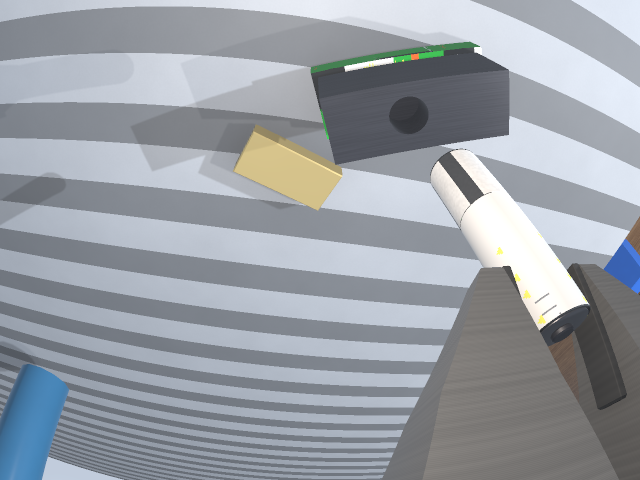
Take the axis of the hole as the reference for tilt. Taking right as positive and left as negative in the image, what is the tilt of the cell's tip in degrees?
-9.2°
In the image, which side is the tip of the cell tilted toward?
Left
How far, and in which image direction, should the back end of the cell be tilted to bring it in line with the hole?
9.2° to the left
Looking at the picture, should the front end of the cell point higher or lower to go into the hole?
lower
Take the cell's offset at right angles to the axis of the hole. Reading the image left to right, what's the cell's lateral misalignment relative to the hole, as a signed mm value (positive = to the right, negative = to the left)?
+2.1 mm
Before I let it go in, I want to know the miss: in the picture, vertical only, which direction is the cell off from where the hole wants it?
Up
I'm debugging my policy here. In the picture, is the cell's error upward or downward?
Upward
